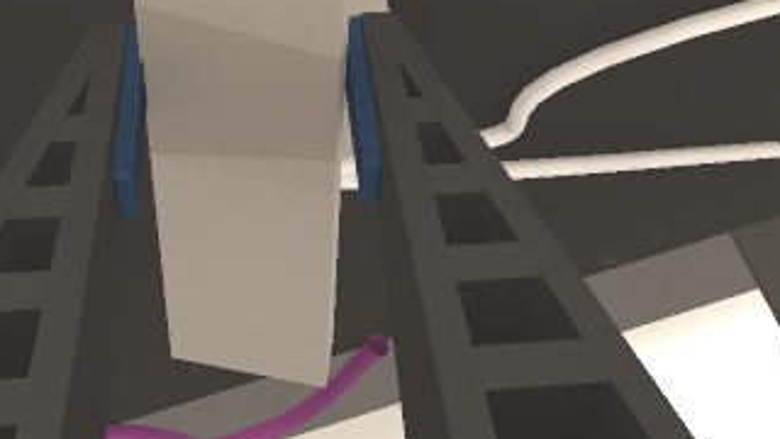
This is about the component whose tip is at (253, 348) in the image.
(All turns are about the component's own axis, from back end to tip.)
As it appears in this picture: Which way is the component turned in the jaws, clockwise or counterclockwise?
Clockwise
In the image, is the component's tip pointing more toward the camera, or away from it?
Away
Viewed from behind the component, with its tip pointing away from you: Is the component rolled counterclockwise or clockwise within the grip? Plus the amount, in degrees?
Clockwise, 14 degrees
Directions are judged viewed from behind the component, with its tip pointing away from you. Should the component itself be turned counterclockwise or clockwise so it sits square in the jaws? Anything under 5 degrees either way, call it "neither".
Counterclockwise
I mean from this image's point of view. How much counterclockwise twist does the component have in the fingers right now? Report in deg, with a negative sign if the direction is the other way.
-14
